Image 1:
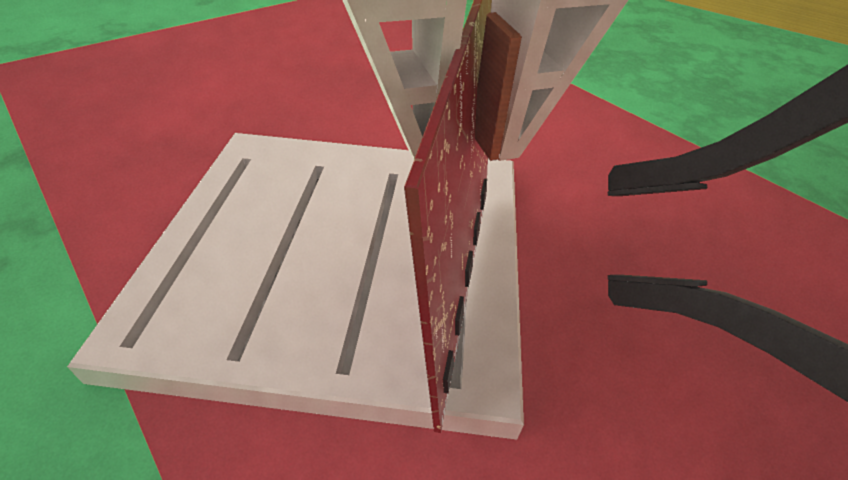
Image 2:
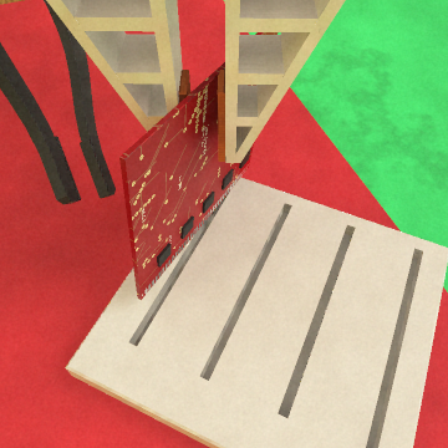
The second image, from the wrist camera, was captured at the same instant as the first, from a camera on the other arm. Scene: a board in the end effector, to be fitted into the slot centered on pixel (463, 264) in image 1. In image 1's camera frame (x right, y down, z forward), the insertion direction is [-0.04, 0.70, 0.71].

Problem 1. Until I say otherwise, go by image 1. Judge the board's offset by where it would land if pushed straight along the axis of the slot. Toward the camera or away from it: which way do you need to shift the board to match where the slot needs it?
Away

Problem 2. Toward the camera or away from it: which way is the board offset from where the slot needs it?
Toward

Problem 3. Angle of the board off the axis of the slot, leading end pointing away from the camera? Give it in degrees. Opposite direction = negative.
+2

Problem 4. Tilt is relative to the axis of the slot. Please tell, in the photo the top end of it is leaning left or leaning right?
left

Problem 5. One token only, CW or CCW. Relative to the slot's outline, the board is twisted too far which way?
CW

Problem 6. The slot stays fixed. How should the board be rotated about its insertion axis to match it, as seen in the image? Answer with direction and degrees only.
counterclockwise 6 degrees

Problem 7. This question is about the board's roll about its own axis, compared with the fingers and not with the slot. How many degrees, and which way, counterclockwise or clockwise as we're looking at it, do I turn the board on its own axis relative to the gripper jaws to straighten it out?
30 degrees counterclockwise

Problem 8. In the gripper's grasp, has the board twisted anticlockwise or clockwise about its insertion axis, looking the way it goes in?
Clockwise
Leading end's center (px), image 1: (465, 291)
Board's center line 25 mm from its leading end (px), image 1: (465, 227)
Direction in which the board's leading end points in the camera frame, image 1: [0.06, 0.68, 0.73]
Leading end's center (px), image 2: (199, 225)
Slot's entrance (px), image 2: (187, 254)
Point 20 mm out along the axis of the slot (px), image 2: (183, 223)
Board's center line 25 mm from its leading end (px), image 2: (203, 183)
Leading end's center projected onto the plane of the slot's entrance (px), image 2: (200, 229)
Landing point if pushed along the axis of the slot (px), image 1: (464, 298)

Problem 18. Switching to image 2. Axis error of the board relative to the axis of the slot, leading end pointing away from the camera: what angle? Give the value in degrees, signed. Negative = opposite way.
+1

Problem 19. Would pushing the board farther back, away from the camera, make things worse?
Yes
